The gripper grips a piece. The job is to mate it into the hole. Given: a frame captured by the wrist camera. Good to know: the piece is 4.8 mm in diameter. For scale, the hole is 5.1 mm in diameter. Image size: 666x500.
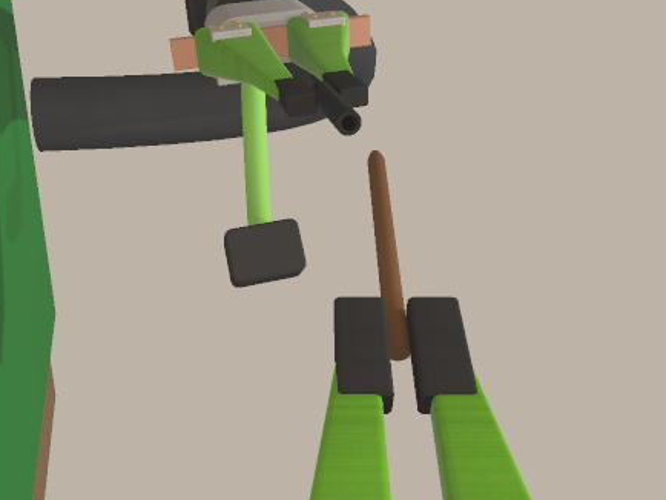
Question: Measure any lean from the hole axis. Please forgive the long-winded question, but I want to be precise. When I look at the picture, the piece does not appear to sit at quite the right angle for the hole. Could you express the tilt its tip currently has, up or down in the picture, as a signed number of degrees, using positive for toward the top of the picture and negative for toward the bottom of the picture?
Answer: +15°
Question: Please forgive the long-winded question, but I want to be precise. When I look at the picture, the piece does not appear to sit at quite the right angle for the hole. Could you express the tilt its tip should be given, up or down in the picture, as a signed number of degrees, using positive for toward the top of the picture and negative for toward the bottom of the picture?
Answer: -15°
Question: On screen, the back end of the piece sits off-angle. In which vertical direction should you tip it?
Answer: Up
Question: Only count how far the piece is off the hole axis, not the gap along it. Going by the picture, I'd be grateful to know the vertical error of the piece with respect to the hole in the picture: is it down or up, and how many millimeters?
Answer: Down, 1.3 mm
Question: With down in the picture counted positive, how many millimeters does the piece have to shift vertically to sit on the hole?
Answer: -1.3 mm
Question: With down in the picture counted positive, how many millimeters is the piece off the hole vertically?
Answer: 1.3 mm
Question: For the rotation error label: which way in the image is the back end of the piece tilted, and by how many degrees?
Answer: Left, 14°
